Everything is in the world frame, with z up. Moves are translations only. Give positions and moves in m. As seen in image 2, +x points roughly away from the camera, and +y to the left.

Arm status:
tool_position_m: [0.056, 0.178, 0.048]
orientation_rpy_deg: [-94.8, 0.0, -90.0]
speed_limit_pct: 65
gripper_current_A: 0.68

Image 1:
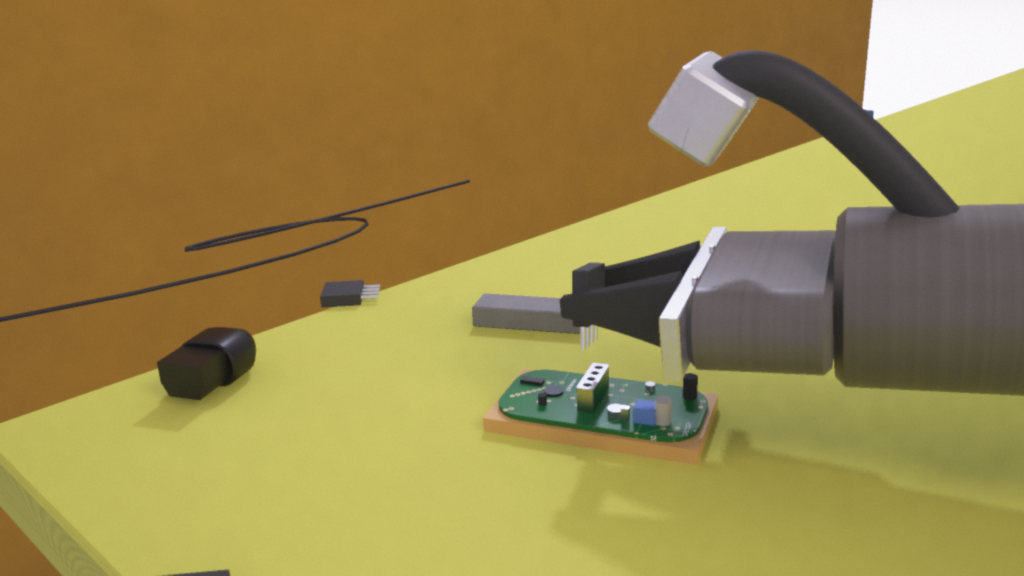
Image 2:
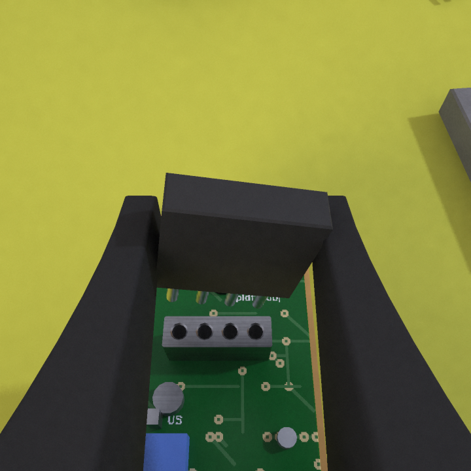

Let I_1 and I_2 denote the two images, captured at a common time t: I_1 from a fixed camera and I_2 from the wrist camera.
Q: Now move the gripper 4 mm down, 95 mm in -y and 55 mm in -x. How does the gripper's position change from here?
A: [-0.055, -0.095, -0.004]
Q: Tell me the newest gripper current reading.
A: 0.68 A
